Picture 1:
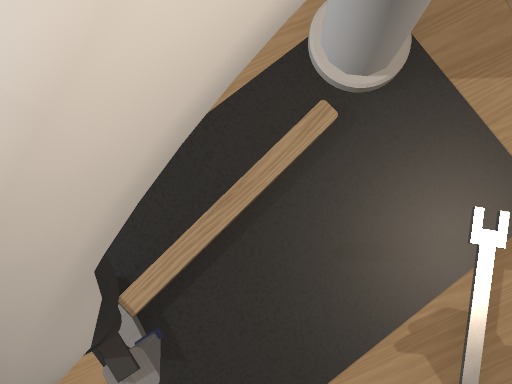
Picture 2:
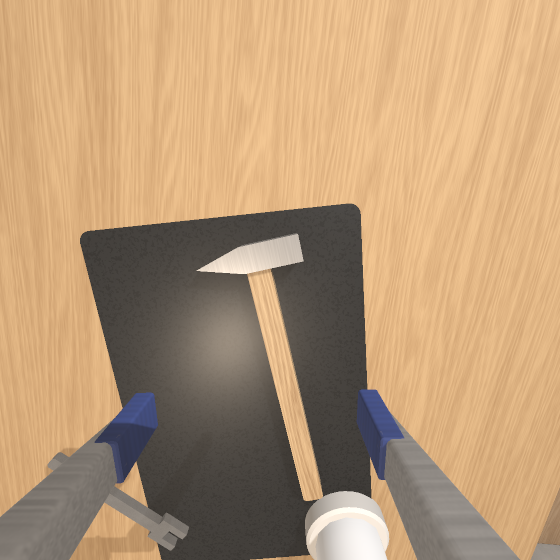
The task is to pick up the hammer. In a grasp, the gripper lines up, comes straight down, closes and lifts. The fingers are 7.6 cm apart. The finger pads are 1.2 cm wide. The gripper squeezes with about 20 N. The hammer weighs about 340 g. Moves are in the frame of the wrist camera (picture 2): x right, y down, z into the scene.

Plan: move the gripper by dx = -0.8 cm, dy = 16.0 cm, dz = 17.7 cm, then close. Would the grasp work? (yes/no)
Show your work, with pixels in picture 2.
Open fingertips: (227, 478) and (299, 478)
Their height above the table: 1.1 cm
Way in: a finger hits the hammer at (306, 478).
Answer: no

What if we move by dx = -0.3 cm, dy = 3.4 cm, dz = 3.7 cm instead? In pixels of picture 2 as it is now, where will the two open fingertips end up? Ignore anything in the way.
(184, 439) and (331, 437)

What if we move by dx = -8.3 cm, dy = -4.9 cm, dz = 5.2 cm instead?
(53, 280) and (185, 278)

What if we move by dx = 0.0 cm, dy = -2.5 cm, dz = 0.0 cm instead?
(156, 344) and (357, 341)

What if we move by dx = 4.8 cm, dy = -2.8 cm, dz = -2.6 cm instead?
(285, 353) and (555, 349)
